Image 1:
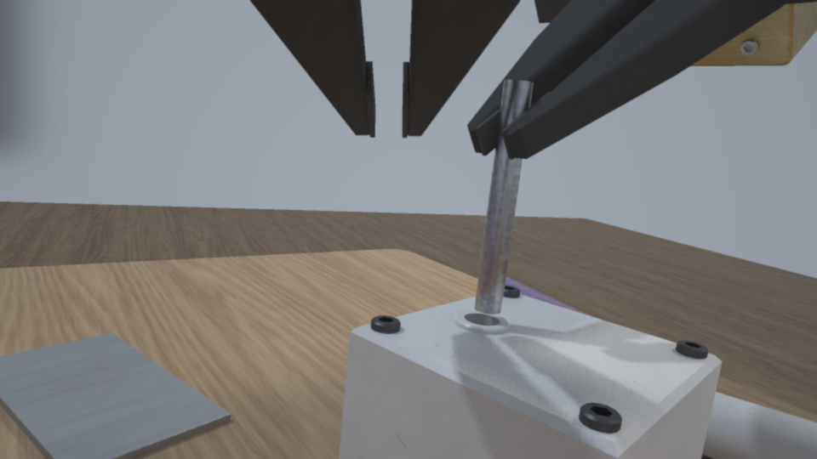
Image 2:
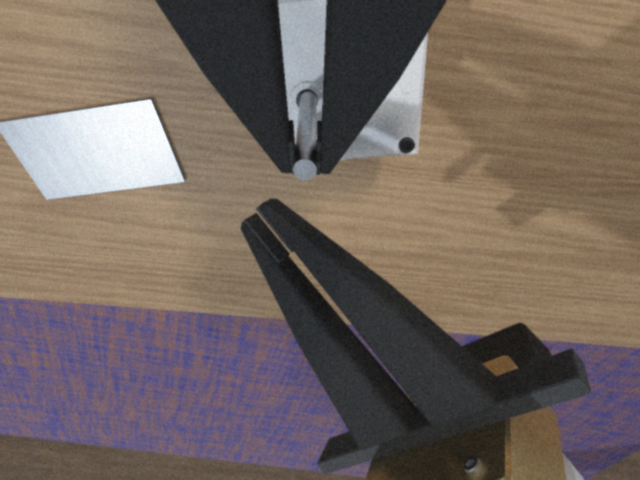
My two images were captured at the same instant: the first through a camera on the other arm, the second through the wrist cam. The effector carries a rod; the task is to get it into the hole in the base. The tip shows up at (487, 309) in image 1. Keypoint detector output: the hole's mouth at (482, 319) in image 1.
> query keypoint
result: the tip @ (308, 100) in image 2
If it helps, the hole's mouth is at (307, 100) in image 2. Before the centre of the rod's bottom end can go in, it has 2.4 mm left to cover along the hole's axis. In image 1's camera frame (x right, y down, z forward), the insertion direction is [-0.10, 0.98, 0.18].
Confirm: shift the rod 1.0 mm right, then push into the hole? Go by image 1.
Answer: No. That move goes the wrong way. Shift the rod 1.0 mm left. Then guide it straight in.
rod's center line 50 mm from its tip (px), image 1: (516, 96)
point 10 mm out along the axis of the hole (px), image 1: (487, 279)
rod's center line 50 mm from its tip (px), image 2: (305, 164)
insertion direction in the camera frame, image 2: [0.00, -0.63, 0.78]
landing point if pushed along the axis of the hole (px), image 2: (308, 98)
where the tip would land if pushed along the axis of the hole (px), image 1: (486, 319)
